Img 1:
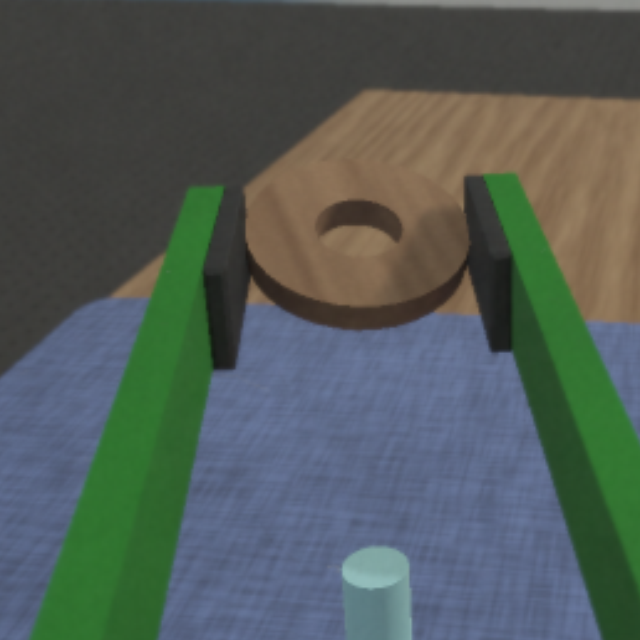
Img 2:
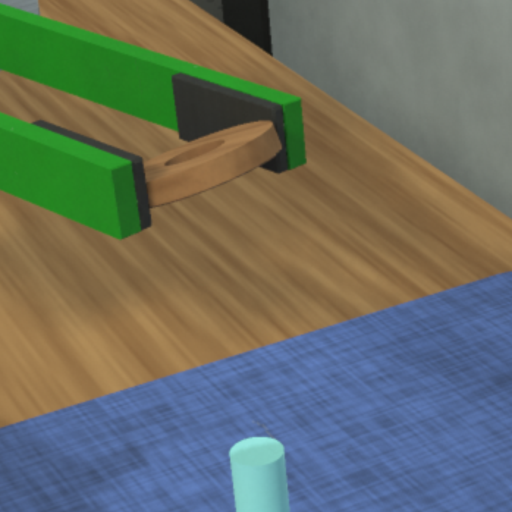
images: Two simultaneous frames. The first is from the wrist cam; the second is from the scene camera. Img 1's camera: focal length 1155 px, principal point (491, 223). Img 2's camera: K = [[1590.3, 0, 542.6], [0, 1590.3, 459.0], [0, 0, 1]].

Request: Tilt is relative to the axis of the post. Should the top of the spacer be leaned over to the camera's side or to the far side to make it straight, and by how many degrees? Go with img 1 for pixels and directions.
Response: To the far side, 21 degrees.

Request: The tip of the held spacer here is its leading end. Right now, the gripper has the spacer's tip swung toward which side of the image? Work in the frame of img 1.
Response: Left

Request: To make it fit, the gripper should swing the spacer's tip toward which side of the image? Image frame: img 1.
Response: Right

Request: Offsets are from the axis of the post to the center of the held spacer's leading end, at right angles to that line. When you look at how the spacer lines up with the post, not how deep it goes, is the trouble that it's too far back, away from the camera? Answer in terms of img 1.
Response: No
